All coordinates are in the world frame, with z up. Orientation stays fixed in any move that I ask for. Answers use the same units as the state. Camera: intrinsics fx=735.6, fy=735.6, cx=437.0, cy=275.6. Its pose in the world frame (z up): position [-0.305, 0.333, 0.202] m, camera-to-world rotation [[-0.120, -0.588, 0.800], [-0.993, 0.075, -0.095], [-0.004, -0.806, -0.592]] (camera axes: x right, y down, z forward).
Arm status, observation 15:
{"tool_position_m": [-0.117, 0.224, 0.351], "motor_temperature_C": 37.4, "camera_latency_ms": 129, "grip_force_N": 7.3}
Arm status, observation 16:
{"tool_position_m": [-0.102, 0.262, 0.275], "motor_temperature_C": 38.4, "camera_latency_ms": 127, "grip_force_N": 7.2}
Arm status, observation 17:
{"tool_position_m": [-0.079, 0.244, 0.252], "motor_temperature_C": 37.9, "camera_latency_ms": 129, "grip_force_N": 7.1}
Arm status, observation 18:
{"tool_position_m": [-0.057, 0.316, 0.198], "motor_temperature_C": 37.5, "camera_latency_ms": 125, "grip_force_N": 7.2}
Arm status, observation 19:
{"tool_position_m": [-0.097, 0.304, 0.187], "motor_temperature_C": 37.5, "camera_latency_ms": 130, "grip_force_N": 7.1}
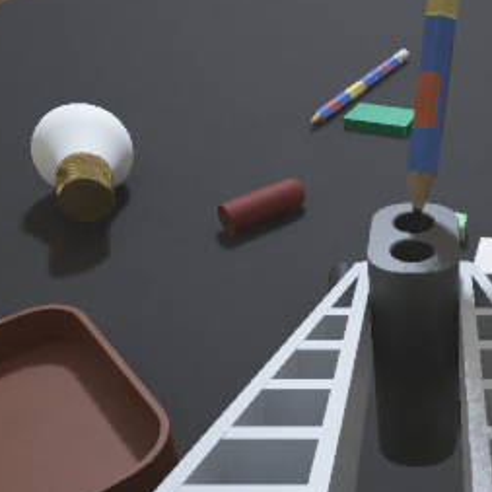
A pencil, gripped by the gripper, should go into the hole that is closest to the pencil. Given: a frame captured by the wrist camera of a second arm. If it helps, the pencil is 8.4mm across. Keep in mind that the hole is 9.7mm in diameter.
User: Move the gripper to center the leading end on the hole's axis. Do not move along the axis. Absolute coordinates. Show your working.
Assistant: Now at [-0.097, 0.304, 0.187]
Move by [0.000, 0.001, 0.000]
x: -0.097 + 0.000 = -0.097
y: 0.304 + 0.001 = 0.305
z: 0.187 + 0.000 = 0.187
So: [-0.097, 0.305, 0.187]
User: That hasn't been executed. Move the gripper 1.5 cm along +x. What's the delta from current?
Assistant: [0.015, 0.000, 0.000]
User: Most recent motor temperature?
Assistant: 37.5 C
